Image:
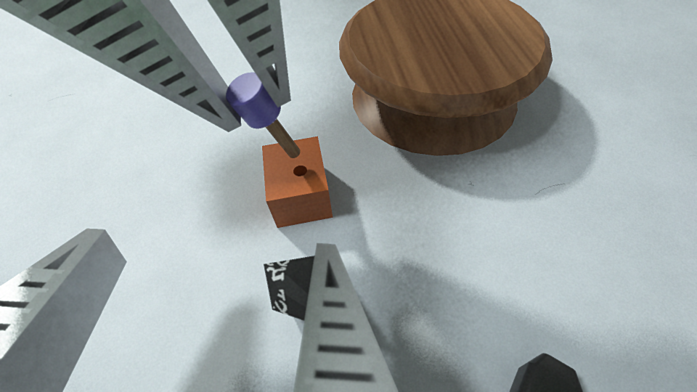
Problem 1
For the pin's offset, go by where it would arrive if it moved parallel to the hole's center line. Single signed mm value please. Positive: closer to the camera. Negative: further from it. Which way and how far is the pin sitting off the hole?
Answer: -4
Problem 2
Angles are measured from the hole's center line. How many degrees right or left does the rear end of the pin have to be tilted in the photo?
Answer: 15.6° right.
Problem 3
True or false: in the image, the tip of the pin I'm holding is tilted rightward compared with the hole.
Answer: True
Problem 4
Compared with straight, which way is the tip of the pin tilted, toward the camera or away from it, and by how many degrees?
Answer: Away from the camera, 3.6°
